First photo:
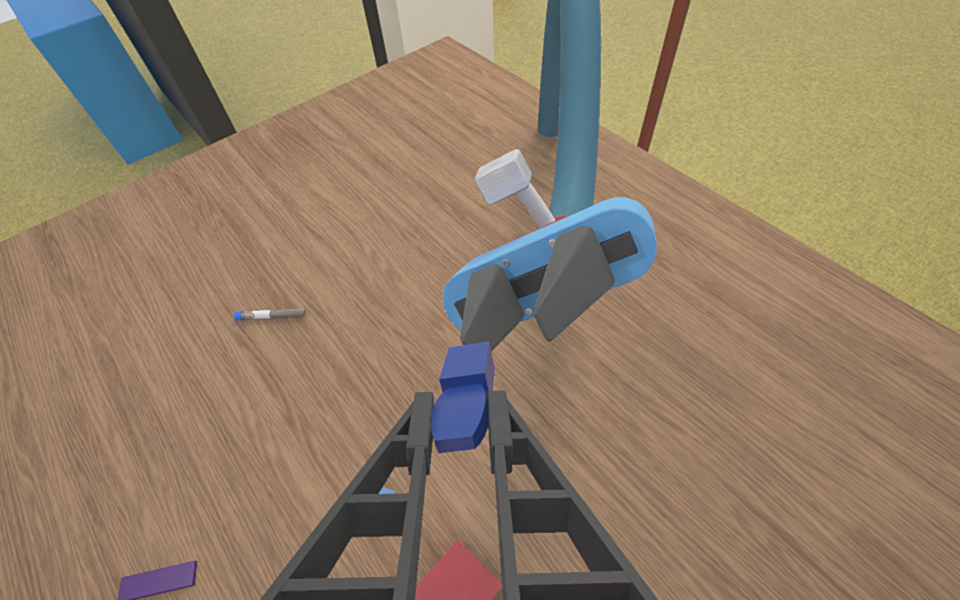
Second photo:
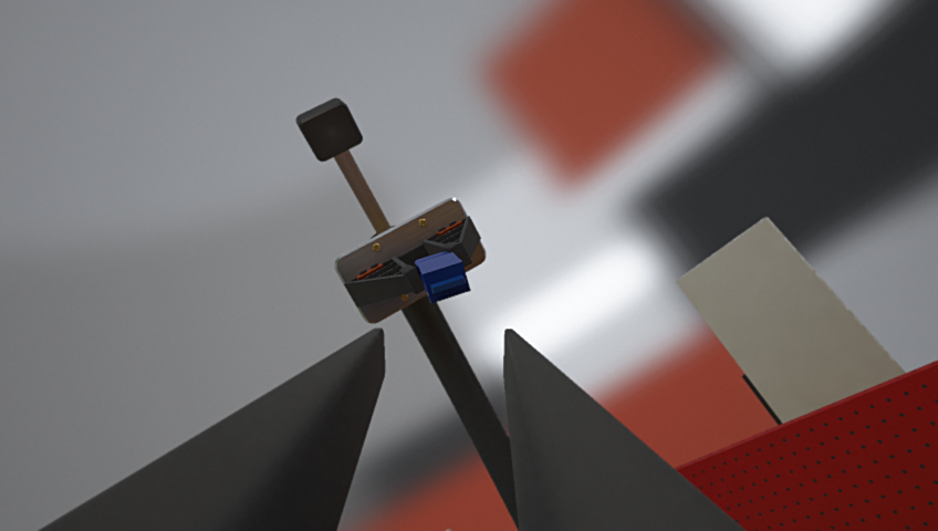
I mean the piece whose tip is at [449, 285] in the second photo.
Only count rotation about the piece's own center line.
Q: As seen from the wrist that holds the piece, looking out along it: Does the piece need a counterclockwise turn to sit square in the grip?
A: no
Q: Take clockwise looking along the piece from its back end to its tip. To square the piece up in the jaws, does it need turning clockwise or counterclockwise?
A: clockwise
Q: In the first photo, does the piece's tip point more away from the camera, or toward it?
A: away
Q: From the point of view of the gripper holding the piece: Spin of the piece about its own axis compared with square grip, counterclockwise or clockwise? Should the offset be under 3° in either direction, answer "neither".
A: counterclockwise
